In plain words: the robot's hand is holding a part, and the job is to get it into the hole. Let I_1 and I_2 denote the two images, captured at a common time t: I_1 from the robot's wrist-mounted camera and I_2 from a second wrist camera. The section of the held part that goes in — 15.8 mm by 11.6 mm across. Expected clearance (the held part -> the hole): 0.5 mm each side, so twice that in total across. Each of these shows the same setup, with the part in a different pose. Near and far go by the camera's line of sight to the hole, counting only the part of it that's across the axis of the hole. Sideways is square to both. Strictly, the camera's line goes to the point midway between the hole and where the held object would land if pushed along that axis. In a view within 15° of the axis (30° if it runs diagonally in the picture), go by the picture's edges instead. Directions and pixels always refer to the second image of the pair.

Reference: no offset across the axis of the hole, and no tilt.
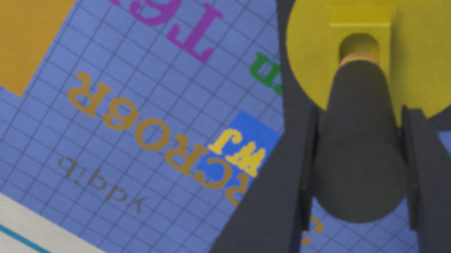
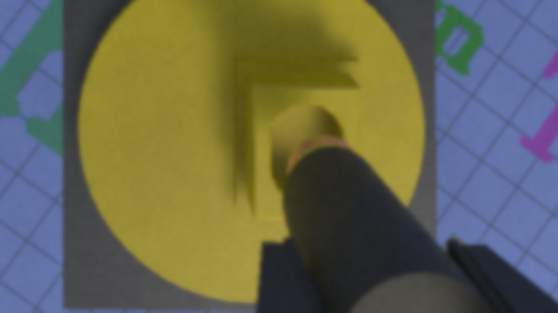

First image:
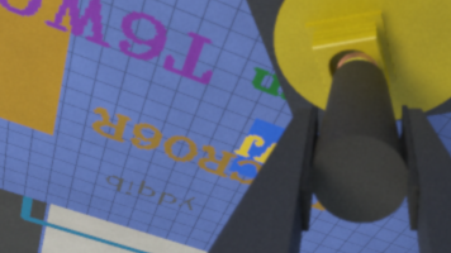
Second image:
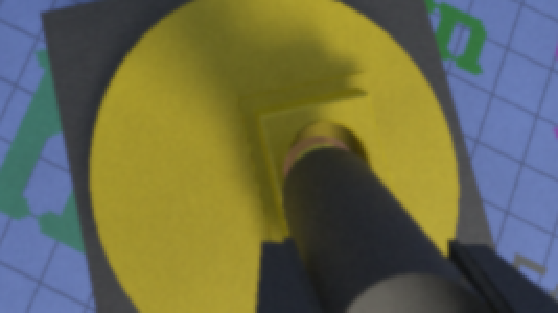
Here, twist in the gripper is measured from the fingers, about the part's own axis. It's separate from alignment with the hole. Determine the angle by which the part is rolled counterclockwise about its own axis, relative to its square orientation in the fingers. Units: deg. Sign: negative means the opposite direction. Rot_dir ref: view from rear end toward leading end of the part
+15
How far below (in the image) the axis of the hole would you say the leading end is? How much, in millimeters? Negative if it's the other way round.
+0.5
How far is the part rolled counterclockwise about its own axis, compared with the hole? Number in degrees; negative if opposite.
+3
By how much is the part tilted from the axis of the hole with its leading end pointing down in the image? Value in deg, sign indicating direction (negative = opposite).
-13
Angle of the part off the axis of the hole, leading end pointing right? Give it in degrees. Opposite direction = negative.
0
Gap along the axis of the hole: 1.8 mm

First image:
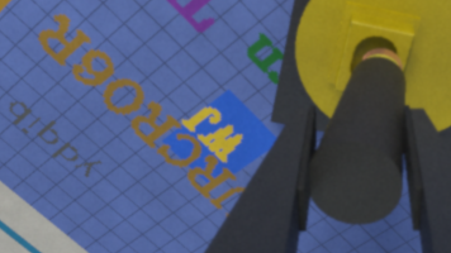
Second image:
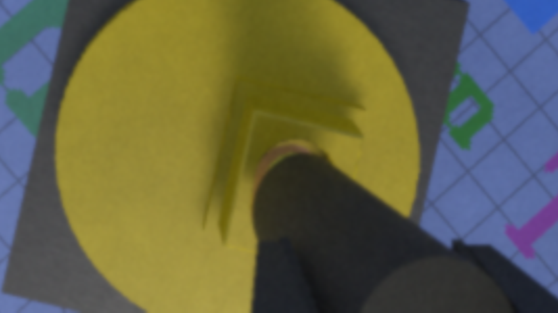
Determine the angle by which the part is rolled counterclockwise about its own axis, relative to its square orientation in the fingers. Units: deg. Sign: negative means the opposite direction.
-9
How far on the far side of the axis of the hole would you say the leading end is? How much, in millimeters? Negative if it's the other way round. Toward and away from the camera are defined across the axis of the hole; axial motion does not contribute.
-1.8
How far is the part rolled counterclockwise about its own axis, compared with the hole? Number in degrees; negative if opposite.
+3
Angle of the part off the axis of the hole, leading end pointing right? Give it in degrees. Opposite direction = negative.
-9
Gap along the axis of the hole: 2.9 mm

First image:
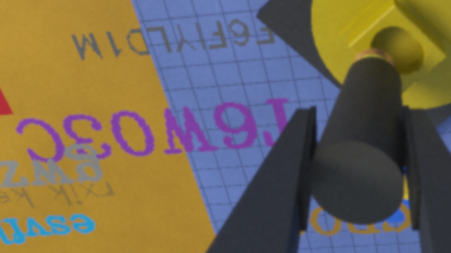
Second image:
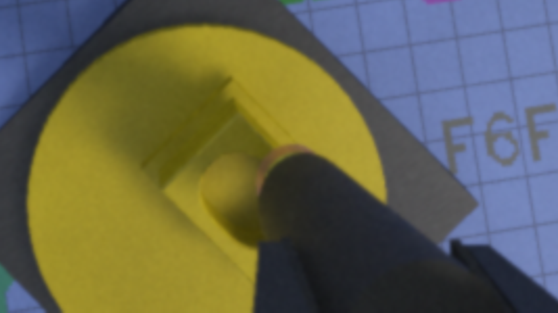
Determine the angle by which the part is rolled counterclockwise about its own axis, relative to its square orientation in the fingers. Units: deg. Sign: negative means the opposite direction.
+15
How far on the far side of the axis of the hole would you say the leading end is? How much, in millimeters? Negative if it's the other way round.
-1.3
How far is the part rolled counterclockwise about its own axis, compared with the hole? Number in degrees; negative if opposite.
-30
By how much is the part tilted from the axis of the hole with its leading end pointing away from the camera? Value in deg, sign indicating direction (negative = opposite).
+1
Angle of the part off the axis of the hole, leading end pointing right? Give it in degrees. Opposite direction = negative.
-7
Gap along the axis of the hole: 5.0 mm

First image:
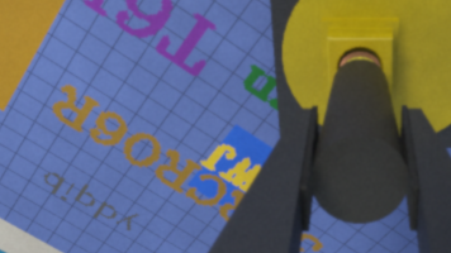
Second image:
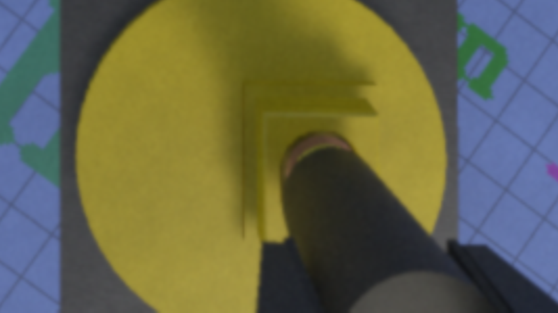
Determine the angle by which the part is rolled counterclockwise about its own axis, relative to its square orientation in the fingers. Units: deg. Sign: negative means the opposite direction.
0
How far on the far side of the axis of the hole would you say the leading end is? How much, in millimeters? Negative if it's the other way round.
-0.3
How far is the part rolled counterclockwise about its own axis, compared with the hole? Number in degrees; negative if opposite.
0
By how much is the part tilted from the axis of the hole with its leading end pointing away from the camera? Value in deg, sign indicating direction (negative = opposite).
0
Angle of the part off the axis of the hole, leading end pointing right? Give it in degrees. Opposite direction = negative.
0
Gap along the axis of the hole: 0.2 mm

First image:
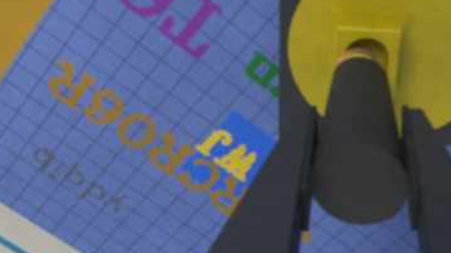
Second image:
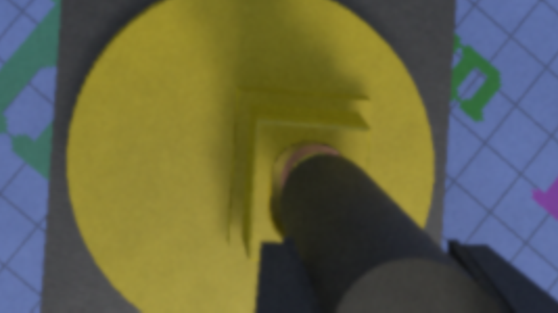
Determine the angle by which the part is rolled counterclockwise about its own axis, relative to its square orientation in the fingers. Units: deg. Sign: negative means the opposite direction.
+21
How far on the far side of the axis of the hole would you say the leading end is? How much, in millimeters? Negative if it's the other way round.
-0.2
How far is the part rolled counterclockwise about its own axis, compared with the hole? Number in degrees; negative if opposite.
+25
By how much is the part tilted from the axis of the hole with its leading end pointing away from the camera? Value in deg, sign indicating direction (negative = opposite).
+3
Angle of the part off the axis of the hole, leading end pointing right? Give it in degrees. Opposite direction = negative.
-2
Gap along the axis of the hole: 1.3 mm
